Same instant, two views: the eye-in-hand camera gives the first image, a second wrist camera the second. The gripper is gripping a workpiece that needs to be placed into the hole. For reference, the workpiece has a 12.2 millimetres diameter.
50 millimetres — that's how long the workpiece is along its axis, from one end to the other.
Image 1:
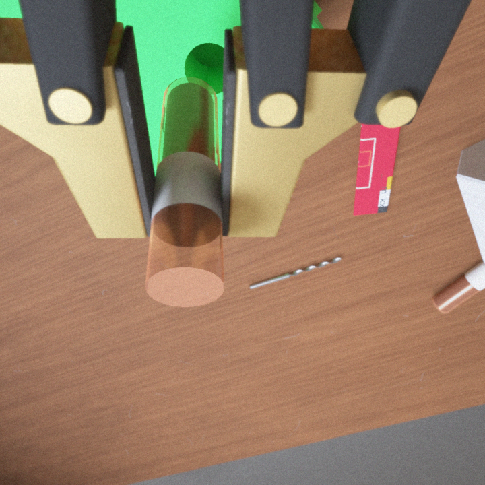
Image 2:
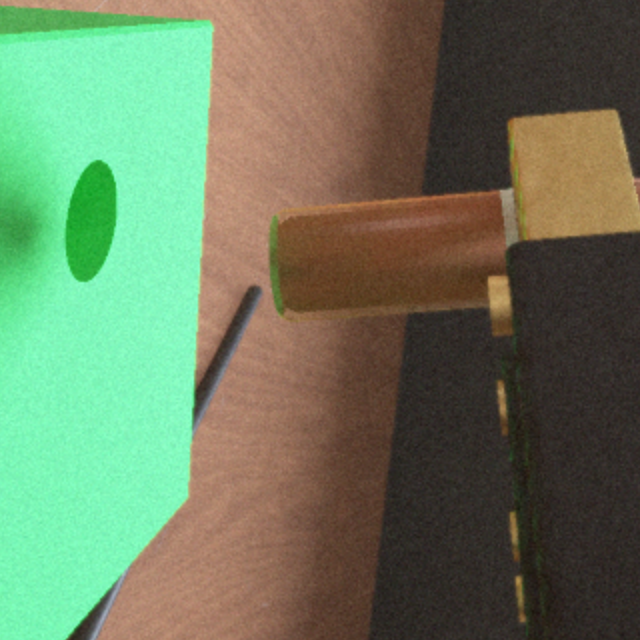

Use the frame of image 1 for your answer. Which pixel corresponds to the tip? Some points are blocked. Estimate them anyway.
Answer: [190, 99]

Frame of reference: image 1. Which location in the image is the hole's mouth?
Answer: [209, 69]

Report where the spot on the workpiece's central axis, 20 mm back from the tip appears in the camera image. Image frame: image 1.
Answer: [188, 158]

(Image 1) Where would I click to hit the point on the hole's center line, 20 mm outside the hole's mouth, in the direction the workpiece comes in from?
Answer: [207, 100]

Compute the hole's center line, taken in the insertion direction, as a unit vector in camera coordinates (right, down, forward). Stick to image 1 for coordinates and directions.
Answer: [-0.03, -0.67, 0.75]

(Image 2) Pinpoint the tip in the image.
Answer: [278, 266]

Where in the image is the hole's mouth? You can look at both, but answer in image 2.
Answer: [92, 220]

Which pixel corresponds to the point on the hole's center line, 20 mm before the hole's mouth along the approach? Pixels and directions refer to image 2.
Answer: [265, 239]

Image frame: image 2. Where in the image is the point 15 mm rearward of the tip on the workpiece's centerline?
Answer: [414, 254]

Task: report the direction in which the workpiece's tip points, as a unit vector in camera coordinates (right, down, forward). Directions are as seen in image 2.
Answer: [-0.99, 0.09, 0.07]

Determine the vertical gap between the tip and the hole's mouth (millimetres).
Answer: 21

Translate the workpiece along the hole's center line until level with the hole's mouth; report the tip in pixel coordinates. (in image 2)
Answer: [98, 246]

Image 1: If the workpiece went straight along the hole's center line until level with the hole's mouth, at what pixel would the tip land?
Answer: [195, 67]

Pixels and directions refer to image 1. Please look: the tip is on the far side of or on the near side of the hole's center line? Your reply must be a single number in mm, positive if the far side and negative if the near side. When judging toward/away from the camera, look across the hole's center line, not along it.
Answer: 0

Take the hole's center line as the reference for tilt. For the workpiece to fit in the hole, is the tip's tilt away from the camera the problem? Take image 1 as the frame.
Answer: No

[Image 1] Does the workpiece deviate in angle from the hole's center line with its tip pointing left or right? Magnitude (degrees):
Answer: 4° left

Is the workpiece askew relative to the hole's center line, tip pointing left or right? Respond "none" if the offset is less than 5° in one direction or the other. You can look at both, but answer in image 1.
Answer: none
